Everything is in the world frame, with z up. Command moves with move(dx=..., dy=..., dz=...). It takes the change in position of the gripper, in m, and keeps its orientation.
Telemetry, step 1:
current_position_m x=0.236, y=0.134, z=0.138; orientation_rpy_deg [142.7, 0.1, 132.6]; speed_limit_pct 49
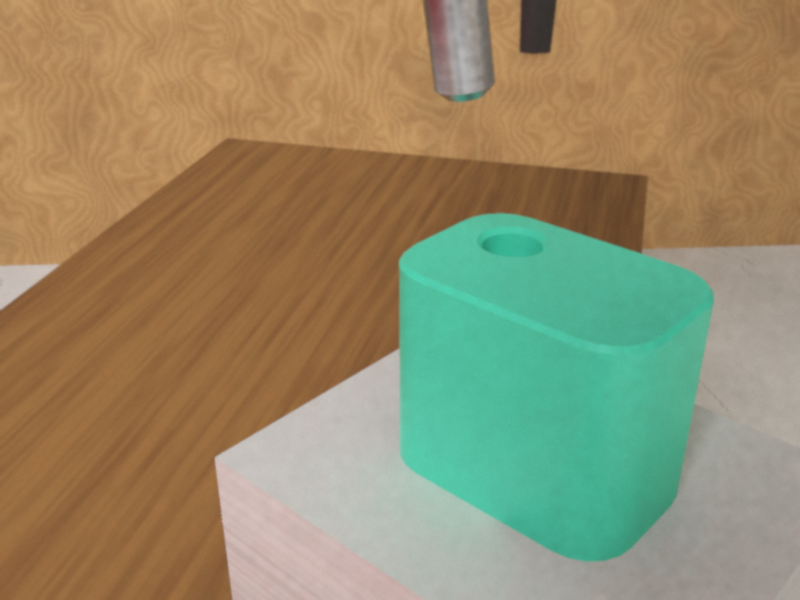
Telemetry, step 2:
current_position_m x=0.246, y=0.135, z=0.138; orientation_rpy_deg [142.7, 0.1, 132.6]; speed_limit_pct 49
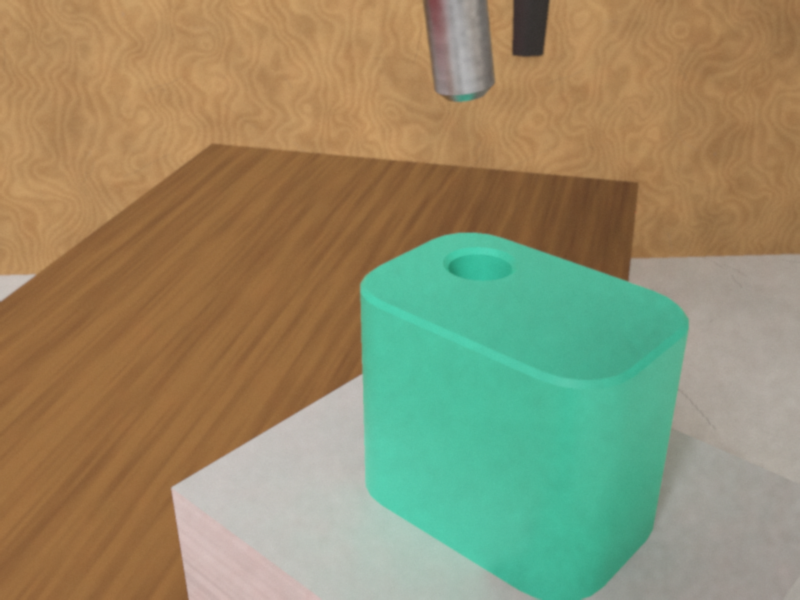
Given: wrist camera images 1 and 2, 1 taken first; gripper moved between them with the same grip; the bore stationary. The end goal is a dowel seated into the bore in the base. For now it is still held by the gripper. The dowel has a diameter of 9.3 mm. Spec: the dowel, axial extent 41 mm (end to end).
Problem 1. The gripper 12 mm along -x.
move(dx=-0.012, dy=0.000, dz=0.000)
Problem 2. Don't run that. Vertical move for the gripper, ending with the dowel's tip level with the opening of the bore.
move(dx=0.000, dy=0.000, dz=-0.028)
